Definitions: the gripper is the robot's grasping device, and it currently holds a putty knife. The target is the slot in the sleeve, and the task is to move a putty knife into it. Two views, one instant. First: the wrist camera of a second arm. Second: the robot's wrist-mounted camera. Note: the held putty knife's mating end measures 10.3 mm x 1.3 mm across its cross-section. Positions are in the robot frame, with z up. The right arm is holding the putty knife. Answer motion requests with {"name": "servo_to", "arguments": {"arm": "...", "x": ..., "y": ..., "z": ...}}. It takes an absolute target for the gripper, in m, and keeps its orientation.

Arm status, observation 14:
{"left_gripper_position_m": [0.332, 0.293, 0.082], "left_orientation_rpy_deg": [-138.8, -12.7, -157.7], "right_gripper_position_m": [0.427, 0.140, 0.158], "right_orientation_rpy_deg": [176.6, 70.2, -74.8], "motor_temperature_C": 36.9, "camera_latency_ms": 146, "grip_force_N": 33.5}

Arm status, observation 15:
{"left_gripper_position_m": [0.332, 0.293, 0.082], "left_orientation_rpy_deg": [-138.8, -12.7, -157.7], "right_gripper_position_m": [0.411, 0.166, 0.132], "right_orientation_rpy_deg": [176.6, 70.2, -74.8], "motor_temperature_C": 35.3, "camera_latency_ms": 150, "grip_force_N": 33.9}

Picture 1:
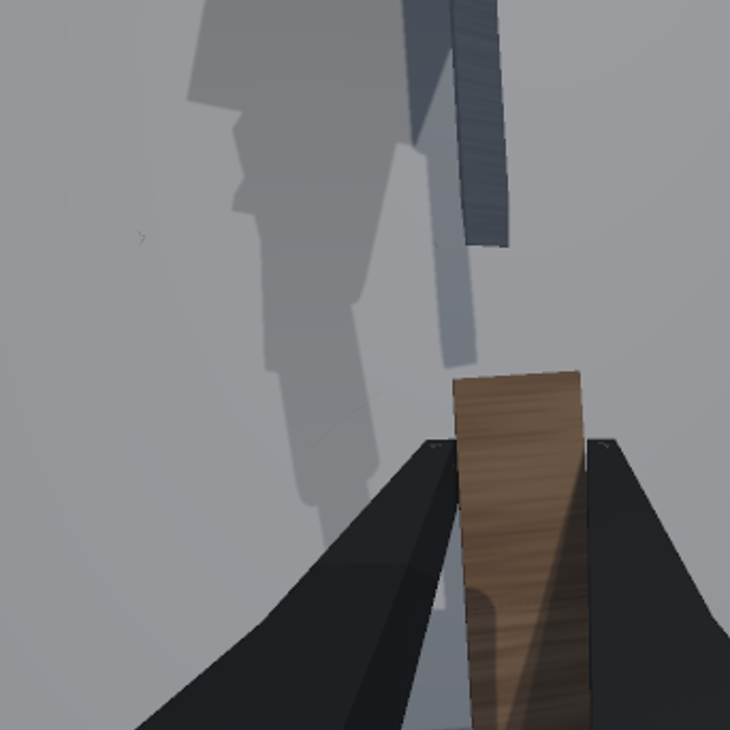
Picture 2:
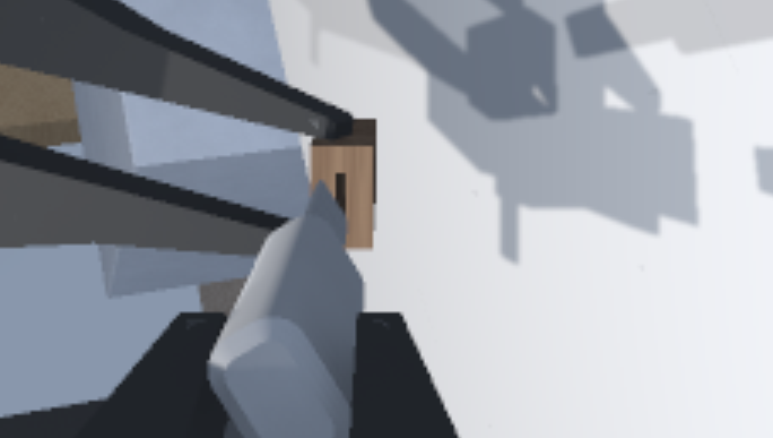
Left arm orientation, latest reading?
[-138.8, -12.7, -157.7]
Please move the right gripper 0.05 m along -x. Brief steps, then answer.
Now at [0.411, 0.166, 0.132]
Move by [-0.050, 0.000, 0.000]
x: 0.411 - 0.050 = 0.361
y: 0.166 + 0.000 = 0.166
z: 0.132 + 0.000 = 0.132
So: {"name": "servo_to", "arguments": {"arm": "right", "x": 0.361, "y": 0.166, "z": 0.132}}
